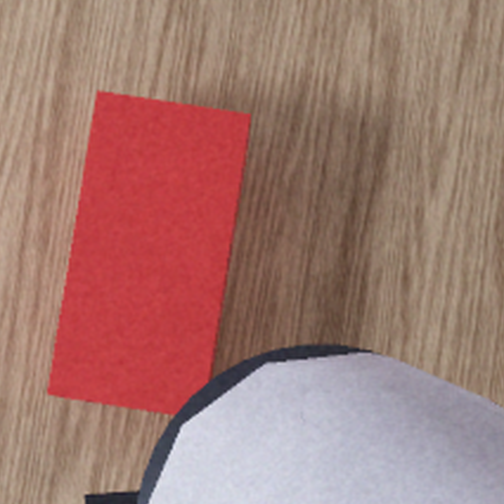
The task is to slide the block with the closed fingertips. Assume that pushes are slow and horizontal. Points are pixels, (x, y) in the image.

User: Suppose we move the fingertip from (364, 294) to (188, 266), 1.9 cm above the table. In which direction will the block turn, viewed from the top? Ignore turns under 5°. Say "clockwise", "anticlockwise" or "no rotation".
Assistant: no rotation
